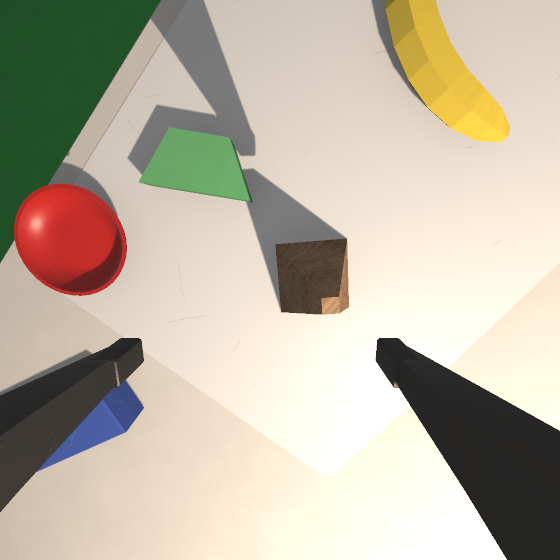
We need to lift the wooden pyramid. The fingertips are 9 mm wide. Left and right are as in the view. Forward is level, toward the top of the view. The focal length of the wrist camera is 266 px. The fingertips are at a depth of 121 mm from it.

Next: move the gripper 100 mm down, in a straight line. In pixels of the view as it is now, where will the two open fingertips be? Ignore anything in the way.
[204, 293] and [333, 293]

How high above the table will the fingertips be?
12 mm

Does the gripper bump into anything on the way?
Yes.
